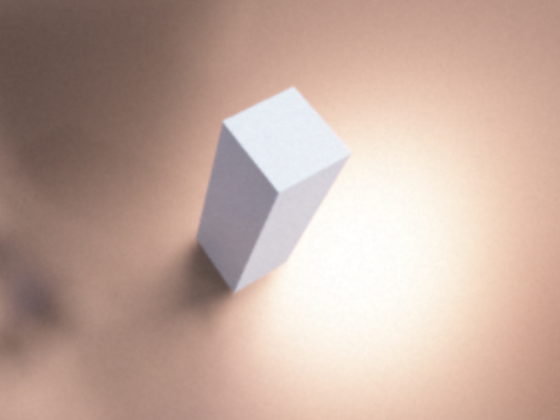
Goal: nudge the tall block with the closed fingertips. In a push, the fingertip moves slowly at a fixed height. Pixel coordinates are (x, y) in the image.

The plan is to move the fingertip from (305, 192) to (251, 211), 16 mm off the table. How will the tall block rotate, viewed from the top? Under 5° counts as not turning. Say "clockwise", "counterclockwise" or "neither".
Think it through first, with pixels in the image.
In the image, it goes mostly left.
The center of mass is at (259, 203). Projected to the push's height, it's at (247, 234).
The push's line passes above the center of mass.
Pushing left, above the center of mass, turns it counterclockwise.
Answer: counterclockwise
